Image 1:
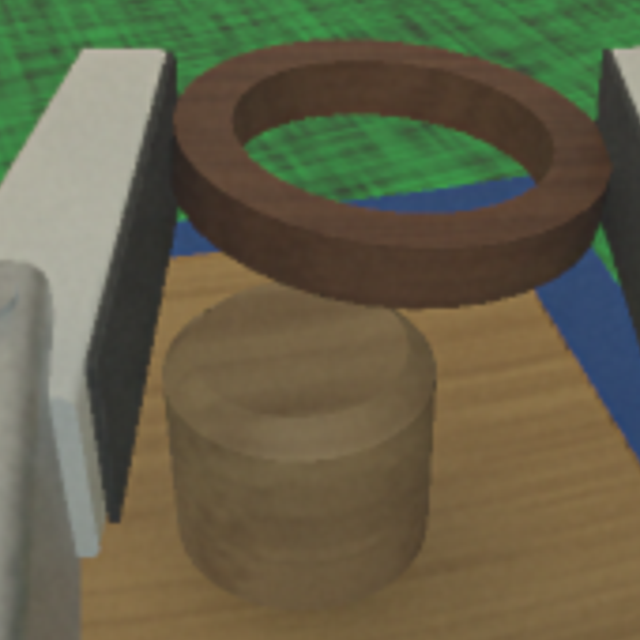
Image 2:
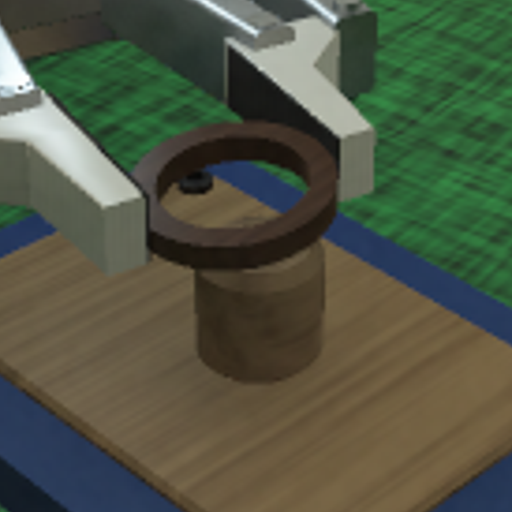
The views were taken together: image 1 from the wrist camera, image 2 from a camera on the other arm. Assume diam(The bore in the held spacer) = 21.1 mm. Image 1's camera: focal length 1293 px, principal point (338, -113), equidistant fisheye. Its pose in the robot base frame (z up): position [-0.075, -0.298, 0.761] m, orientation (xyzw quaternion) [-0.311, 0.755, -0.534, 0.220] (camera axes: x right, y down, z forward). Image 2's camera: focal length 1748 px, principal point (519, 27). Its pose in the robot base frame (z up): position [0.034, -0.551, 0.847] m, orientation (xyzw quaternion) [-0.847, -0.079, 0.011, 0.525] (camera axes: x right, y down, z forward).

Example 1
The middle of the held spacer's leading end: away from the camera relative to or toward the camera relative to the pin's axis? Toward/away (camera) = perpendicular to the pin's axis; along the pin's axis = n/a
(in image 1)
away
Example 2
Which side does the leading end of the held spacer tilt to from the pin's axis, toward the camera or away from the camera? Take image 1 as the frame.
toward
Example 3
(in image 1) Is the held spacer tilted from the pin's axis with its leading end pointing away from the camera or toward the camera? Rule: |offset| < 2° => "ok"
toward
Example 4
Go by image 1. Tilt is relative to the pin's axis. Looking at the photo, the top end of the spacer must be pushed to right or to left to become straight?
left
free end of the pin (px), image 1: (298, 344)
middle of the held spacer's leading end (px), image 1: (386, 187)
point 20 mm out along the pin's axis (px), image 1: (293, 88)
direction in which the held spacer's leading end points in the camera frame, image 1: [-0.10, 0.95, 0.29]
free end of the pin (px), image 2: (259, 243)
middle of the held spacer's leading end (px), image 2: (235, 206)
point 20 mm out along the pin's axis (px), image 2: (259, 123)
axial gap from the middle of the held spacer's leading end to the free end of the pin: 10 mm
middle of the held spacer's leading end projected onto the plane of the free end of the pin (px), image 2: (236, 268)
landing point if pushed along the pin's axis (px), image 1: (383, 310)
